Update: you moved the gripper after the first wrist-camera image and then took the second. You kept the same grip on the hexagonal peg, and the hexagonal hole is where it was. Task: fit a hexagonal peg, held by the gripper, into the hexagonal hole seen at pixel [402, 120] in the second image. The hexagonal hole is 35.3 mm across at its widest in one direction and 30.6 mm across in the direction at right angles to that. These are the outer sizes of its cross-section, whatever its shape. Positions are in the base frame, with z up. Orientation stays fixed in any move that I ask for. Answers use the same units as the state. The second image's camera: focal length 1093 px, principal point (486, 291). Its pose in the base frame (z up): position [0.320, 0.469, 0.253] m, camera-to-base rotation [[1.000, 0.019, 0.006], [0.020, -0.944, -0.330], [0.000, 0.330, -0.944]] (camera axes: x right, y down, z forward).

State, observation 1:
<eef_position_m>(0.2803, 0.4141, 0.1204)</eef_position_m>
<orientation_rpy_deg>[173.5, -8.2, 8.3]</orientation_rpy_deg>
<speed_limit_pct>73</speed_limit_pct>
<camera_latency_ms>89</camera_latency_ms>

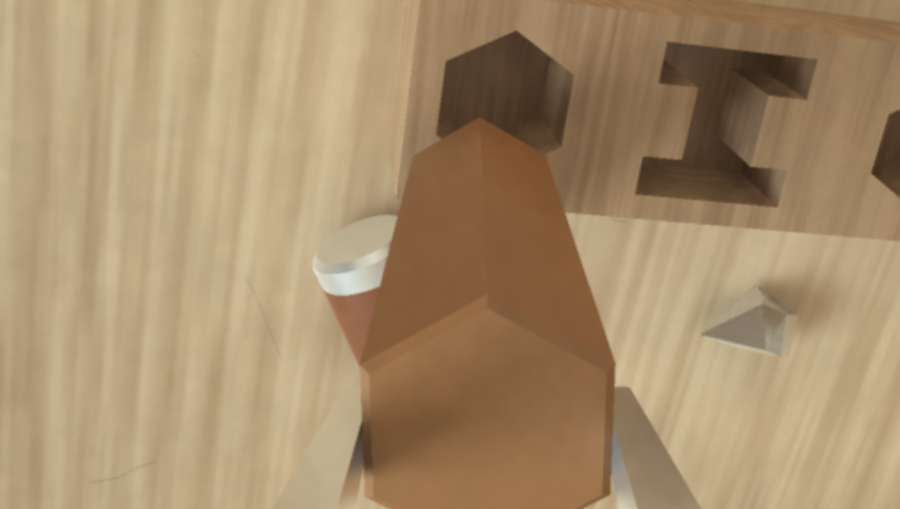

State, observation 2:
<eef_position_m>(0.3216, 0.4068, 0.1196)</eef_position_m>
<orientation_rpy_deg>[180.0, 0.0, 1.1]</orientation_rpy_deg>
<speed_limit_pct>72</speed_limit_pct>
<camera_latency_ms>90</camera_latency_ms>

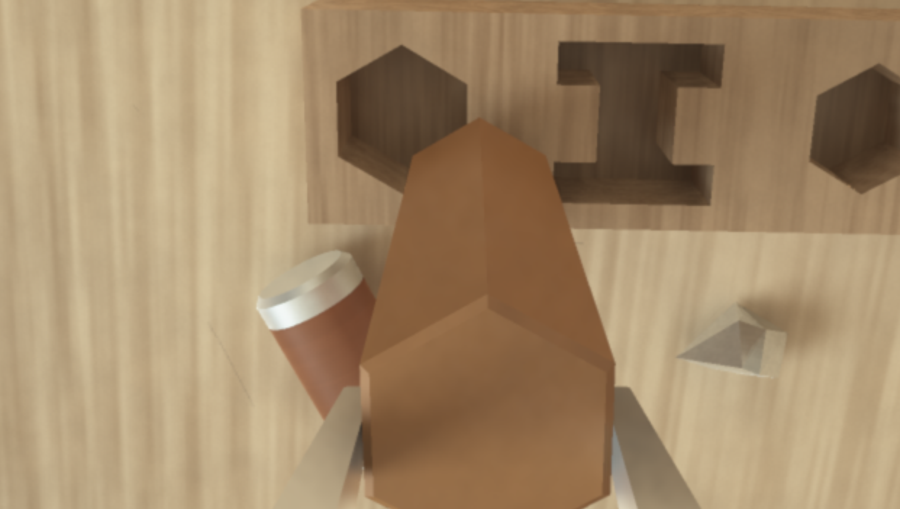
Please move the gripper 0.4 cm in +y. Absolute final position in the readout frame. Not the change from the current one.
(0.3216, 0.4108, 0.1196)

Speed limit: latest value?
72%

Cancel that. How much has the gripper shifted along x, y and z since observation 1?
(0.0413, -0.0073, -0.0008)
